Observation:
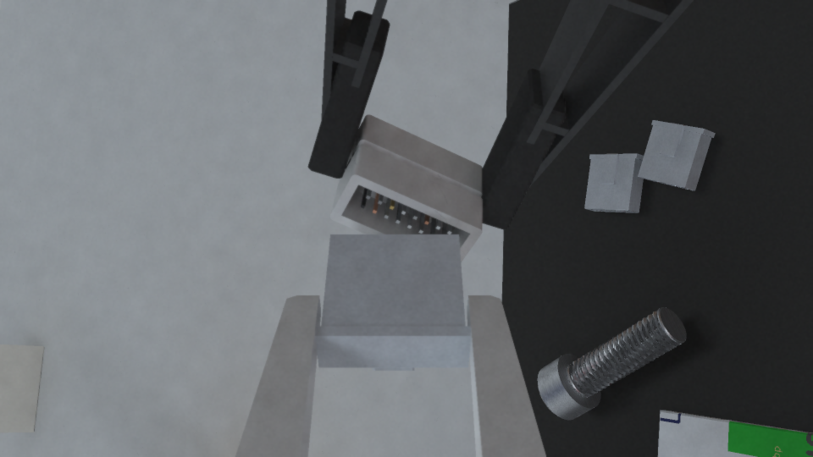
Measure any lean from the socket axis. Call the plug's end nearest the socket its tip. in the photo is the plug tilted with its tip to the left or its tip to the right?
left

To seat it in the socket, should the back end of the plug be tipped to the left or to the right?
left

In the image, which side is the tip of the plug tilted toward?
Left

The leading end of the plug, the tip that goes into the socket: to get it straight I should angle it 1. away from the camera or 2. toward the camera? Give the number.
1

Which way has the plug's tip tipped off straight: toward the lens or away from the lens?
Toward the lens, by 4°.

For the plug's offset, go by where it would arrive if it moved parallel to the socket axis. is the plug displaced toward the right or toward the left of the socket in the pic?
toward the left

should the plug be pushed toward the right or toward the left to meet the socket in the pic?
toward the right

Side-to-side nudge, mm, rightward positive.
1 mm

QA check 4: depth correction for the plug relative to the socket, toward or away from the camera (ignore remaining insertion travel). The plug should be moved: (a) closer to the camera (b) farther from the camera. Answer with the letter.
b

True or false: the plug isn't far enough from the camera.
True

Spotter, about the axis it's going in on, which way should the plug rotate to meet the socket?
Clockwise

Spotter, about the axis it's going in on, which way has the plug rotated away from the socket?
Counterclockwise

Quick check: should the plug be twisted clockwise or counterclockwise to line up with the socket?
clockwise
